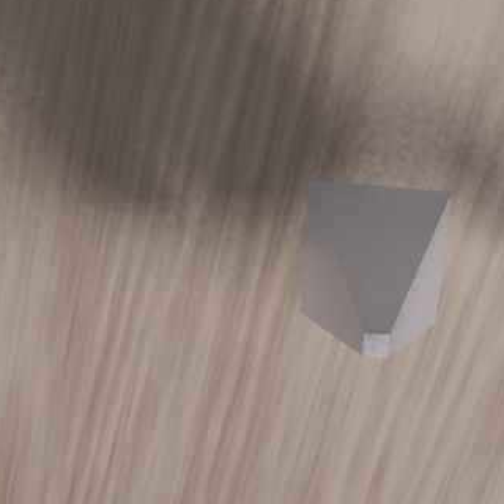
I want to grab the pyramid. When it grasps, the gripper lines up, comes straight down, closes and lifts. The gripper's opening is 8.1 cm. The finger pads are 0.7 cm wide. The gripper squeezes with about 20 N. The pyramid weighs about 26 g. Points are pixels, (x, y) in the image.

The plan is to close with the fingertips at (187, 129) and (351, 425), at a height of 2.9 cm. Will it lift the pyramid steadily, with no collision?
No
